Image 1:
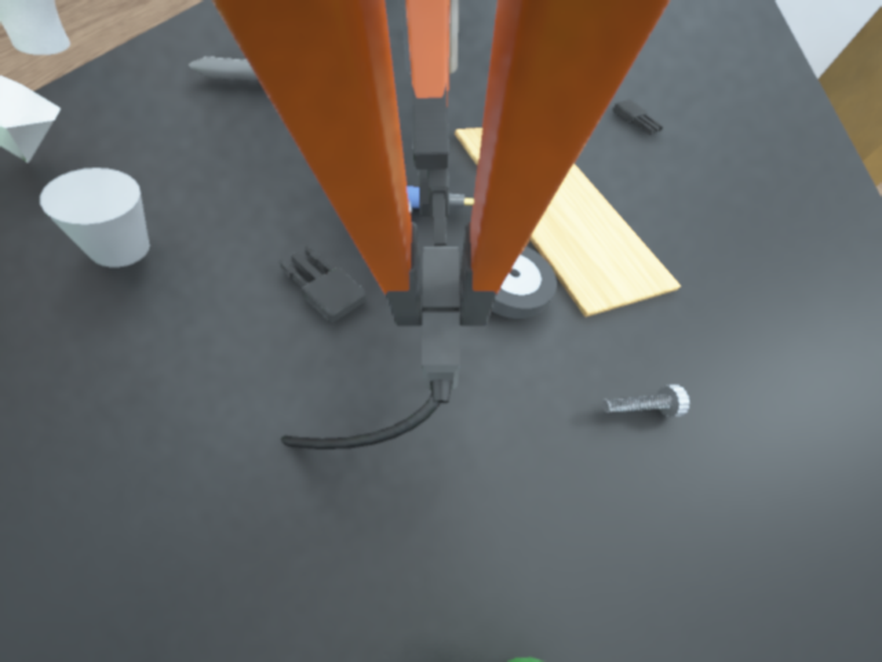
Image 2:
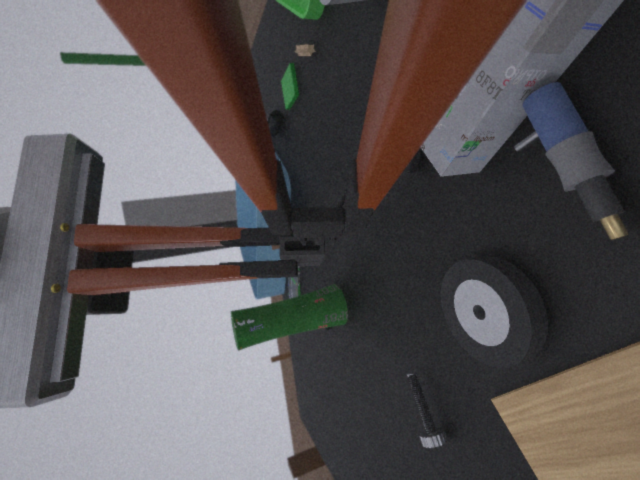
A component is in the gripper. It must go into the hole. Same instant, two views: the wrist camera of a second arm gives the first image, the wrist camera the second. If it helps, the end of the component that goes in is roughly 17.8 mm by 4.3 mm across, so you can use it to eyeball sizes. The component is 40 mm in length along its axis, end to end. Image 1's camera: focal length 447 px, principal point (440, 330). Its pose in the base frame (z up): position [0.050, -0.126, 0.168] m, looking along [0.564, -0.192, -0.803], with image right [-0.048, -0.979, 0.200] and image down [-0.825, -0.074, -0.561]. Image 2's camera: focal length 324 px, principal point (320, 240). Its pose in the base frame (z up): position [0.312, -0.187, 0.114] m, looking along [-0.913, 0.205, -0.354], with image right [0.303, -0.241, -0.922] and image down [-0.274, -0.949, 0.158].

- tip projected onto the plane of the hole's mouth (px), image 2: (316, 245)
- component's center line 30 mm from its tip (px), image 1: (438, 181)
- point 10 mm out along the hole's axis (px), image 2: (302, 241)
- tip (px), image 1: (440, 254)
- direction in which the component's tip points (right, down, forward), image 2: [0.00, 0.26, 0.97]
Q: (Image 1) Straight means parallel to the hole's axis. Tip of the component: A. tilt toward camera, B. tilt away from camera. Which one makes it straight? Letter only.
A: A
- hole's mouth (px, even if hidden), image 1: (440, 265)
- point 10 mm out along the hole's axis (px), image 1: (440, 239)
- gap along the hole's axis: 9.0 mm
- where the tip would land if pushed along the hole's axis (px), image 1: (440, 276)
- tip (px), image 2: (318, 241)
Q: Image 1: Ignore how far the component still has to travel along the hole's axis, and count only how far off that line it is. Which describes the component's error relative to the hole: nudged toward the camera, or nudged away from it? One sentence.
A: It's nudged away from the camera.
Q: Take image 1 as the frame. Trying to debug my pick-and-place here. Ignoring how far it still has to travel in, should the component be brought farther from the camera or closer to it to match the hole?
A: Closer
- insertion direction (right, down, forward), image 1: [0.00, 0.93, -0.36]
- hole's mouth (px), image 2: (302, 245)
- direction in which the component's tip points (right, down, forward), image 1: [0.03, 0.96, -0.29]
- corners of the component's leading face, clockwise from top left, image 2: (302, 237), (333, 237), (334, 245), (302, 245)
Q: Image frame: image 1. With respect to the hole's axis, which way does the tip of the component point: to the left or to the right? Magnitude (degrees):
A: right, 1.8 degrees
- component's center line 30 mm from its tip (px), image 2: (317, 223)
